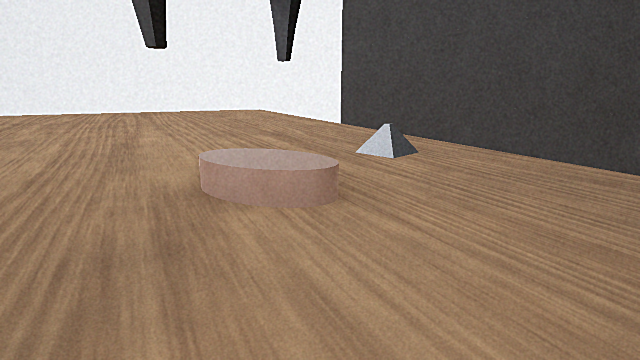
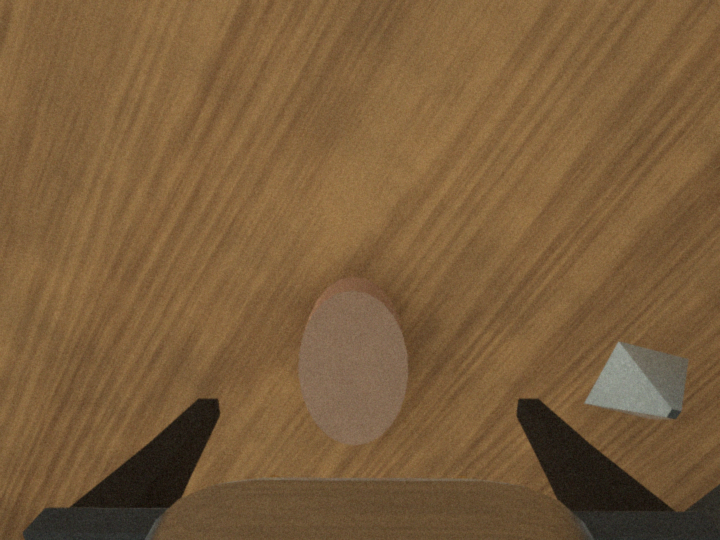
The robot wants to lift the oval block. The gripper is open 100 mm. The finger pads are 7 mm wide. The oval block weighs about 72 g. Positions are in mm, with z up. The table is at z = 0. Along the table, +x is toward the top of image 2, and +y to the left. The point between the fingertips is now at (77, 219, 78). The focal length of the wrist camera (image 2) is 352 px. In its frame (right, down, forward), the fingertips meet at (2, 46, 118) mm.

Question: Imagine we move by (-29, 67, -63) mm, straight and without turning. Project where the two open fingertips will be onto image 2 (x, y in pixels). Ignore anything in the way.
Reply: (147, 370) and (333, 370)

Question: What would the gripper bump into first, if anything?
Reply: The oval block

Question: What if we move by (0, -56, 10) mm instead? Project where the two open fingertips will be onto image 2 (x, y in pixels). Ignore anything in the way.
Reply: (385, 429) and (713, 429)

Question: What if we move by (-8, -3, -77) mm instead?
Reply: (282, 323) and (464, 322)

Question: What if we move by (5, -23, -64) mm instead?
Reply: (313, 311) and (513, 311)

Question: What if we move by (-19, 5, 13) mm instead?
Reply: (192, 485) and (508, 486)

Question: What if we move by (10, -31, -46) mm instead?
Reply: (324, 319) and (548, 318)

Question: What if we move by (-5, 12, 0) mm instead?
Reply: (186, 417) and (480, 418)

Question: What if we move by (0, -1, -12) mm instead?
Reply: (234, 383) and (506, 384)

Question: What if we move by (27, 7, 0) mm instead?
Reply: (187, 334) and (507, 333)
